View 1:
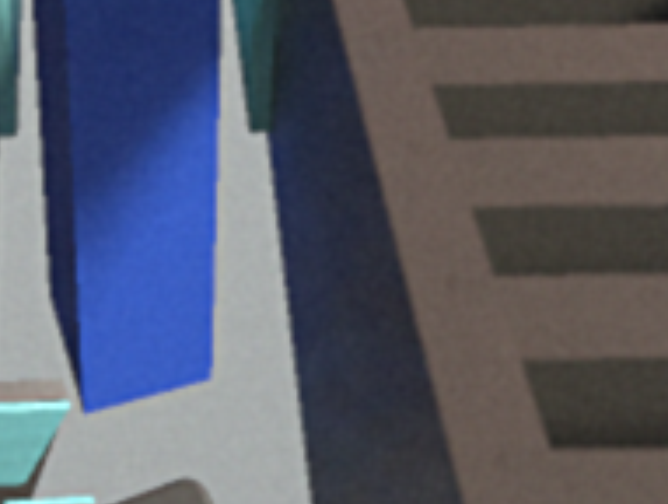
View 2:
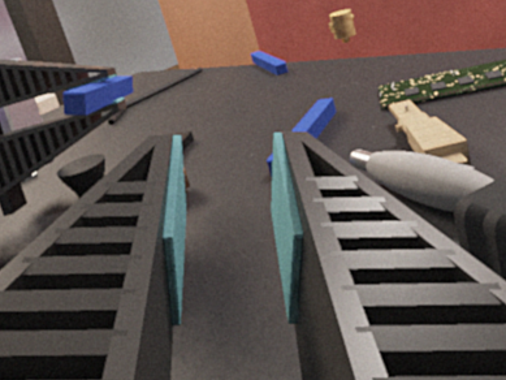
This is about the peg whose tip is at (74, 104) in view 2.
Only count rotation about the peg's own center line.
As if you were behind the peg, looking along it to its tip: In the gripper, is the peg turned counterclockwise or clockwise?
Counterclockwise
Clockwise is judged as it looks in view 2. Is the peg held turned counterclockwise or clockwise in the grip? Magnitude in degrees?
15° clockwise
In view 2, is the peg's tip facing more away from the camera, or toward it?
Toward
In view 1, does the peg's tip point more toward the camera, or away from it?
Away
